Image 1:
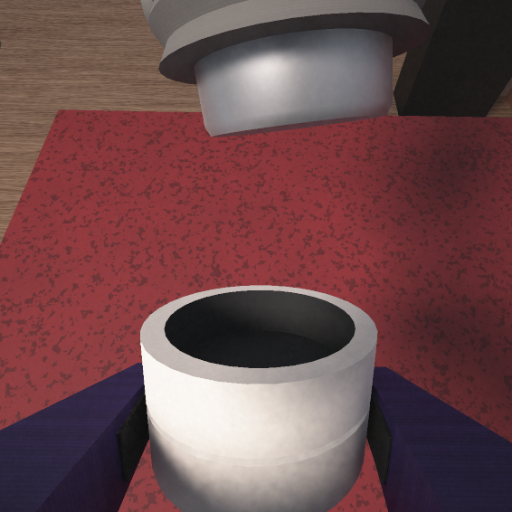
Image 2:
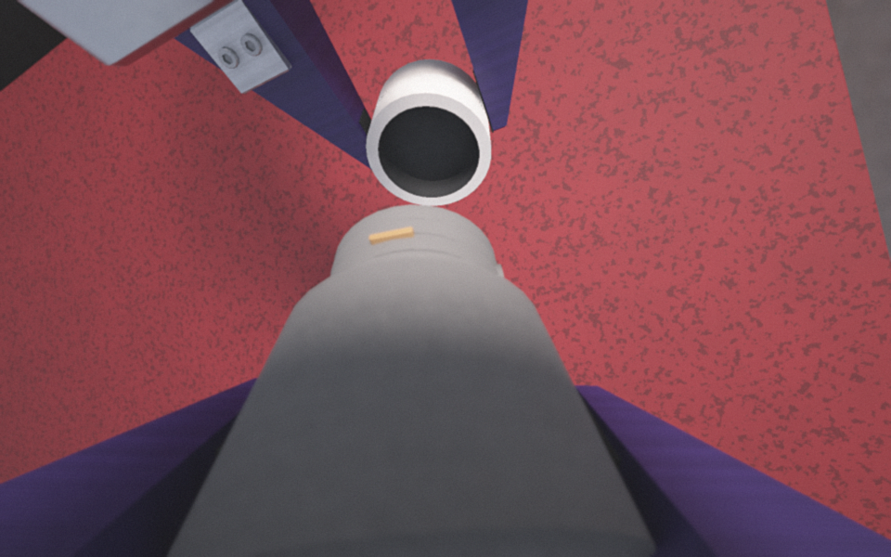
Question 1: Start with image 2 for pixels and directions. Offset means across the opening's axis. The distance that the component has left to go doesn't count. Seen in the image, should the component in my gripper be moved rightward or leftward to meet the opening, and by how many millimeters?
Rightward, 1.0 mm
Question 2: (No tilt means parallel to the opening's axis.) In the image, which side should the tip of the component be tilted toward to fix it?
Right
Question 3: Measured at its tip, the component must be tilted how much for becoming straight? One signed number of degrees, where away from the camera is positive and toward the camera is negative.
-10°
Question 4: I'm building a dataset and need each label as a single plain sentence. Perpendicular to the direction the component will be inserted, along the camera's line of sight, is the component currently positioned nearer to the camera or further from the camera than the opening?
It is positioned further from the camera.
